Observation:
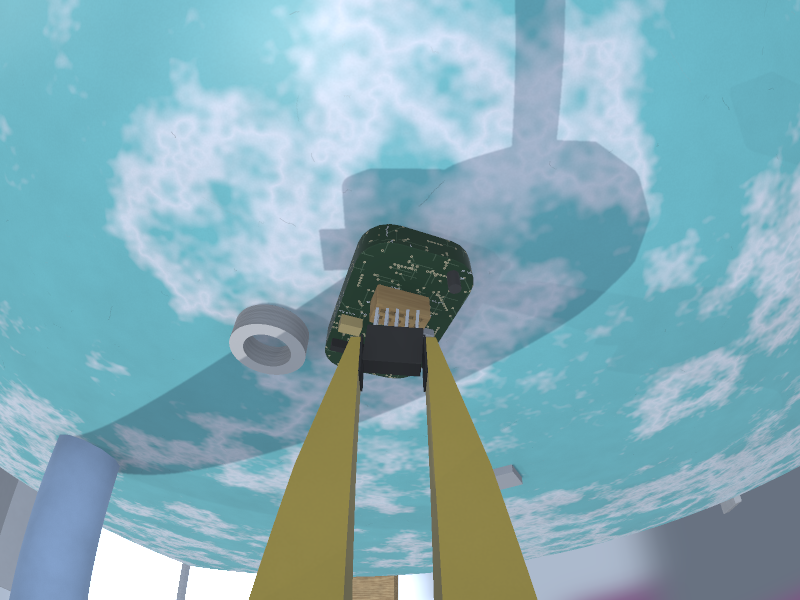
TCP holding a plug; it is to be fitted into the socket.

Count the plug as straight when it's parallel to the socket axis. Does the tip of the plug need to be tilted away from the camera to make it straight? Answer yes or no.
yes
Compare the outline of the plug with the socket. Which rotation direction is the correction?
Clockwise
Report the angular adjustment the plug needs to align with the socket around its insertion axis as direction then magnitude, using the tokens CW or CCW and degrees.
CW 19.0
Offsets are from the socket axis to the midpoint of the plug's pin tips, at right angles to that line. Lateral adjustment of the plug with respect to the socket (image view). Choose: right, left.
Right
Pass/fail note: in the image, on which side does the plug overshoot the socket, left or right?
Left
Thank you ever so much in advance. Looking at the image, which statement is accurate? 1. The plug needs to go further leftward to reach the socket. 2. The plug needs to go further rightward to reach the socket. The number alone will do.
2
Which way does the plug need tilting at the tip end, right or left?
Left
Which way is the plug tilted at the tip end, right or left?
Right
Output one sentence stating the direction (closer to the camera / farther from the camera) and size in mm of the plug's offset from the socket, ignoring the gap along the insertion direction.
The plug is 5.5 mm closer to the camera.
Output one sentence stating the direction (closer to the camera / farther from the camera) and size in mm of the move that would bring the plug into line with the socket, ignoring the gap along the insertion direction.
Move it 5.5 mm farther from the camera.
